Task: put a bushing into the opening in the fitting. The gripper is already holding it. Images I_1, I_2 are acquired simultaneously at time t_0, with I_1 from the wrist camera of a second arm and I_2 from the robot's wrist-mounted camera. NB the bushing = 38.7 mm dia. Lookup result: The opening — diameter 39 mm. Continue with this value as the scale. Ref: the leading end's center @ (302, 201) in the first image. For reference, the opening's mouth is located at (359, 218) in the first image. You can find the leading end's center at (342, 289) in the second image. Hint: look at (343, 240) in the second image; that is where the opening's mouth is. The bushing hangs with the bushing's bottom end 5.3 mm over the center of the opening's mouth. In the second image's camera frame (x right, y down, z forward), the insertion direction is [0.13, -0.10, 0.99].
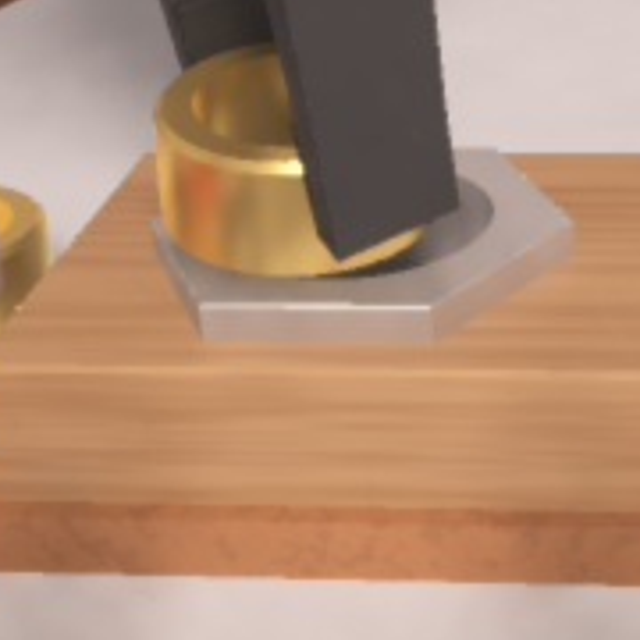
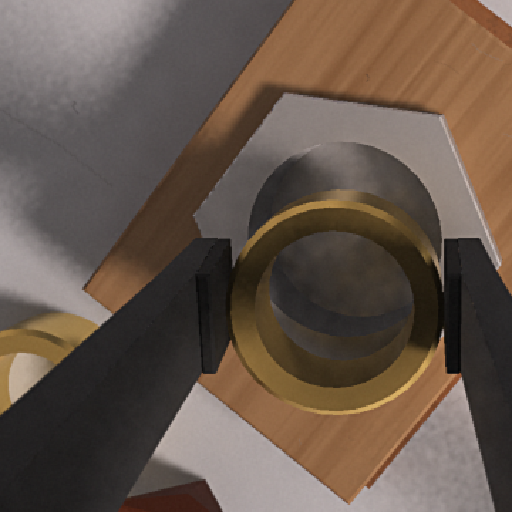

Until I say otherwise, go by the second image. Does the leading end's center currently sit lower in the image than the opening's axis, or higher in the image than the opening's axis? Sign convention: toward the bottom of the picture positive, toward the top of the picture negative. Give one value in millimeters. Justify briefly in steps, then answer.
Leading end at (342, 289), opening at (343, 240)
Gap along the axis ≈ 5.3 mm
Pushed straight in, it lands at (347, 283)
Its miss has a component of 43.0 px toward the bottom of the picture
Scale that way ≈ 4.99 px/mm
Offset = 43.0 / 4.99 = 8.6 mm
Final answer: 8.6

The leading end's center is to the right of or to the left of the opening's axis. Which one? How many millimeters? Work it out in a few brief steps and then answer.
Leading end at (342, 289), opening at (343, 240)
Gap along the axis ≈ 5.3 mm
Pushed straight in, it lands at (347, 283)
Its miss has a component of 3.4 px to the right
Scale that way ≈ 4.98 px/mm
Offset = 3.4 / 4.98 = 0.7 mm
Final answer: 0.7 mm right

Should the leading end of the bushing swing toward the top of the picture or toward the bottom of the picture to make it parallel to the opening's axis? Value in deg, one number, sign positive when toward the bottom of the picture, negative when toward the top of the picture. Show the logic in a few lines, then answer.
Leading end at (342, 289)
10 mm back along its center line: (337, 301)
If it were straight, that would be at (330, 301)
The difference has a component of 0.2 px toward the top of the picture
At about 5.39 px/mm, that's 0.2 / 5.39 = 0.0 mm
Its tail end leans asin(0.0 / 10) = 0° that way
Final answer: 0

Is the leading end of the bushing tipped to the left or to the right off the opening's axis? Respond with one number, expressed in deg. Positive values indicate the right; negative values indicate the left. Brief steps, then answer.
Leading end at (342, 289)
10 mm back along its center line: (337, 301)
If it were straight, that would be at (330, 301)
The difference has a component of 6.8 px to the right
At about 5.39 px/mm, that's 6.8 / 5.39 = 1.3 mm
Its tail end leans asin(1.3 / 10) = 7° that way, so its leading end points to the left
Final answer: -7
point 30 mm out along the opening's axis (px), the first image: (339, 22)
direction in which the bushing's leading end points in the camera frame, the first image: [-0.03, 0.89, 0.46]
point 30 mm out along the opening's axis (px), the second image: (307, 271)
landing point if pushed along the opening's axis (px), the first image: (306, 236)
